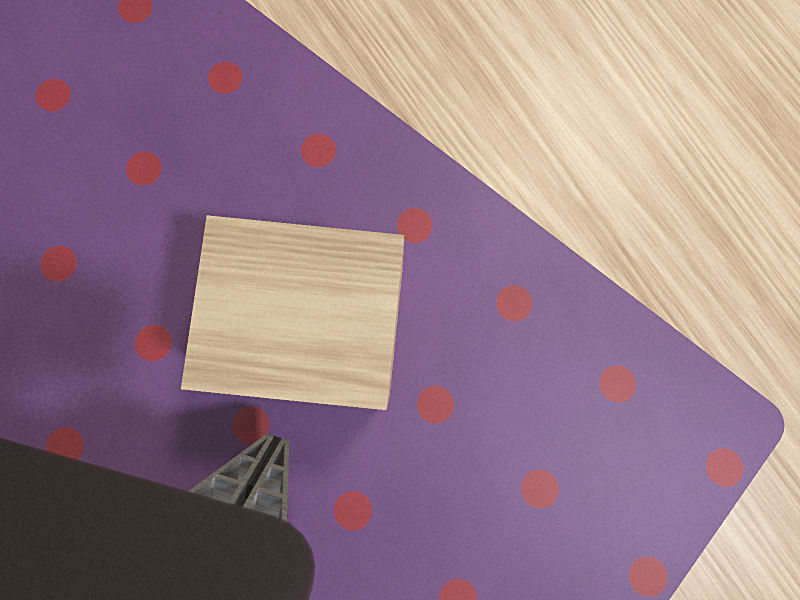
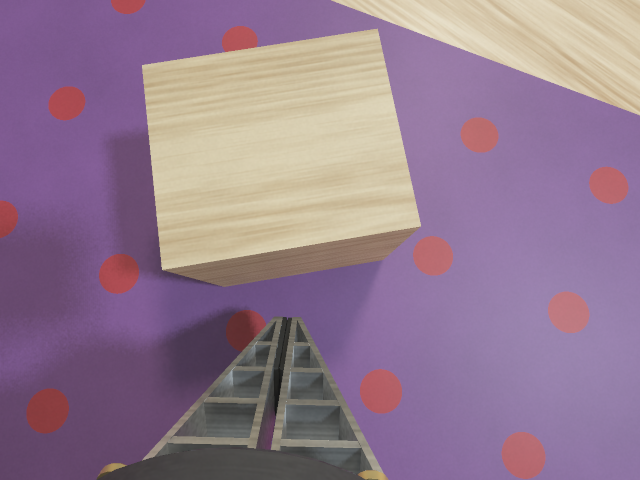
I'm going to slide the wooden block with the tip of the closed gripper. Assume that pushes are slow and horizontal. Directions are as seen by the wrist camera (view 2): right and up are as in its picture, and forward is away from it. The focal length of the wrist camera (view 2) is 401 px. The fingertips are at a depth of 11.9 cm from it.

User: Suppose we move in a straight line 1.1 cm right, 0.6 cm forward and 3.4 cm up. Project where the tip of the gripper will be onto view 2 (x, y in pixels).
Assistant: (326, 225)

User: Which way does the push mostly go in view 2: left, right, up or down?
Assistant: up

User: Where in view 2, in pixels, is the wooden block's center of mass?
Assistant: (286, 182)

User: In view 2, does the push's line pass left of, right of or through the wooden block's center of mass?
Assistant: Right of it

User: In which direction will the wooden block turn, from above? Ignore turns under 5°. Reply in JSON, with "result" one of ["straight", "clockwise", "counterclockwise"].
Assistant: {"result": "counterclockwise"}
